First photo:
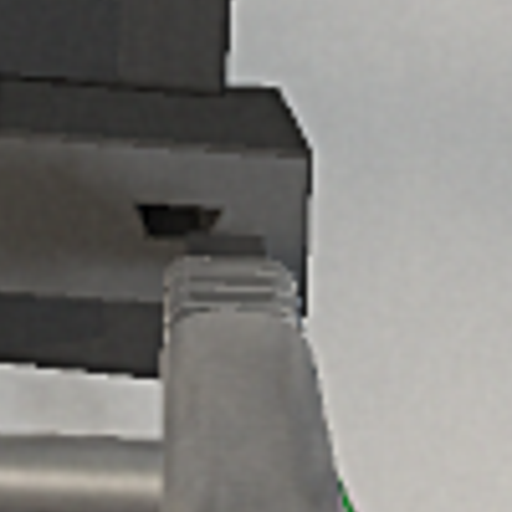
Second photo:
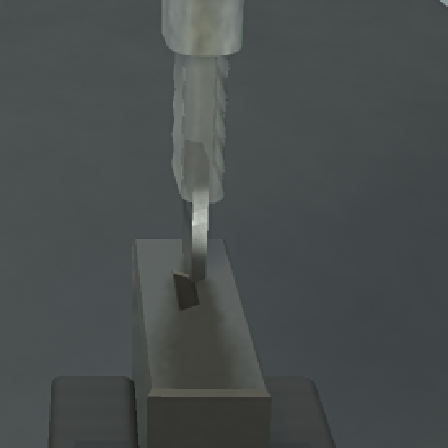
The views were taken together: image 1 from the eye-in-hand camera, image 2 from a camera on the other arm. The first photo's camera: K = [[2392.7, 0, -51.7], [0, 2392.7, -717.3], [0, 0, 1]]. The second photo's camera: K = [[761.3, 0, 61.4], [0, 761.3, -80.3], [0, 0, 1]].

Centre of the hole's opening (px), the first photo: (178, 223)
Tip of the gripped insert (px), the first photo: (224, 246)
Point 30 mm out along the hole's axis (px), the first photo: (216, 371)
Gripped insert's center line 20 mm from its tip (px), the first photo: (234, 340)
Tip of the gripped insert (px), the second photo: (194, 267)
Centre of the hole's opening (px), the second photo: (186, 289)
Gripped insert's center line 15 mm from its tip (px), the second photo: (197, 144)
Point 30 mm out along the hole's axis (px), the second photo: (191, 14)
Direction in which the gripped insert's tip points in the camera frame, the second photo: [0.02, 0.96, 0.26]
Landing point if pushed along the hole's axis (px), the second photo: (194, 269)
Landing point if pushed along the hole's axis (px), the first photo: (224, 245)

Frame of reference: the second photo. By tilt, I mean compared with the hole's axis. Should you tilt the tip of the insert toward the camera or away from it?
toward

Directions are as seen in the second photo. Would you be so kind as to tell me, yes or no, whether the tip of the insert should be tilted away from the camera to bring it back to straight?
No

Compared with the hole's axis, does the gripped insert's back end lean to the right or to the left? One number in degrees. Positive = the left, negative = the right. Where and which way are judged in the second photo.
-1

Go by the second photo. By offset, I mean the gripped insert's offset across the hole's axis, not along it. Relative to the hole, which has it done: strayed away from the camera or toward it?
away

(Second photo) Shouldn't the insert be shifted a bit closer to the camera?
Yes
